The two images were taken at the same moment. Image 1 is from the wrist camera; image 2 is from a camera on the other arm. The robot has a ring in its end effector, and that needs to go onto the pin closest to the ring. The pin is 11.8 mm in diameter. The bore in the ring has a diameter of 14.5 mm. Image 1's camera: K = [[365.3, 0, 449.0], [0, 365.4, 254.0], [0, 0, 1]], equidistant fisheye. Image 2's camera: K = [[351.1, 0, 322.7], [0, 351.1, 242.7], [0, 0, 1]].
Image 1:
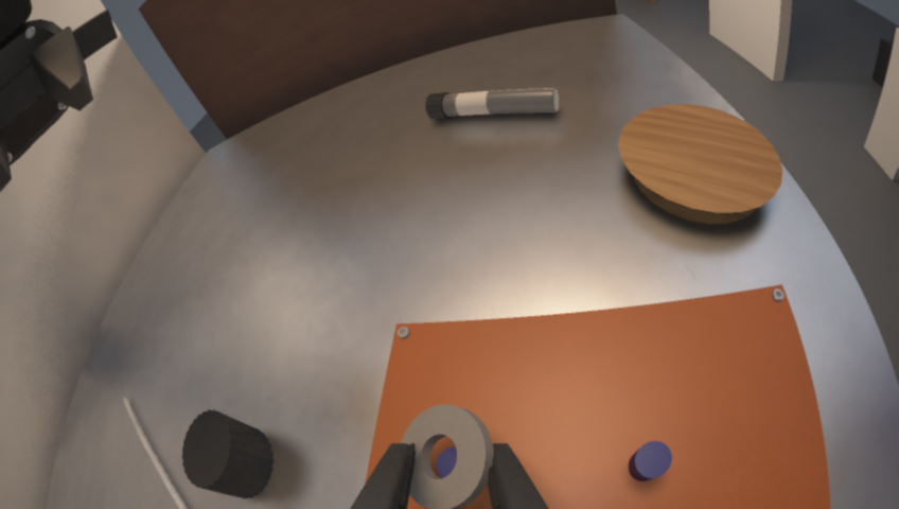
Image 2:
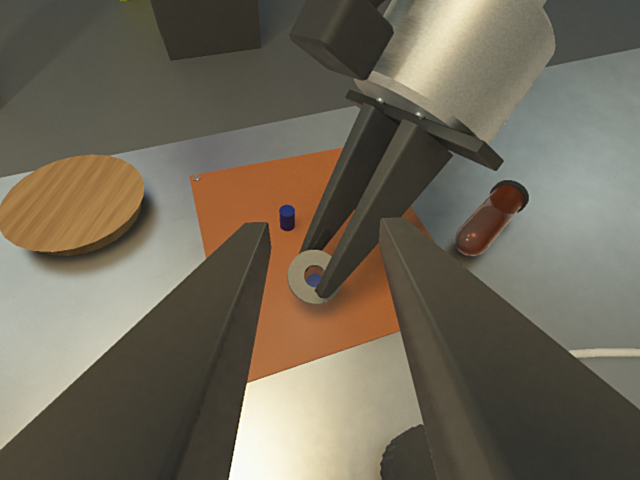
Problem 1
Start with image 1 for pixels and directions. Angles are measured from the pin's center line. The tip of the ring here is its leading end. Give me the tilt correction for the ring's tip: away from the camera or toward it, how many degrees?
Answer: Away from the camera, 17°
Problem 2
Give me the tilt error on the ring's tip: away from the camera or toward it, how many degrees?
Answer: Toward the camera, 17°
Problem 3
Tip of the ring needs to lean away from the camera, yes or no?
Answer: Yes
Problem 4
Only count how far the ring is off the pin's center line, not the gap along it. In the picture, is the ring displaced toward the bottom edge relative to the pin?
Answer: No
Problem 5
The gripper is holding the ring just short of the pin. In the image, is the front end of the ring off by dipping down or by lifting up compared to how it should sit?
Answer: up
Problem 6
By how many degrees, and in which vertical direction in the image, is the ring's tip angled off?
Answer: 9° up
